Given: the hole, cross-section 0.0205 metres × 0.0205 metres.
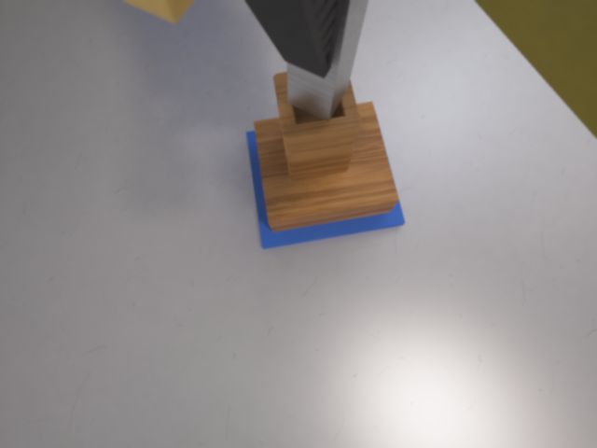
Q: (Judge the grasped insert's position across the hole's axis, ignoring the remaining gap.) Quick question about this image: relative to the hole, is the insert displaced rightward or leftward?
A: It's displaced rightward.

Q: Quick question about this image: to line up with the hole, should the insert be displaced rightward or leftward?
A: It should be displaced leftward.
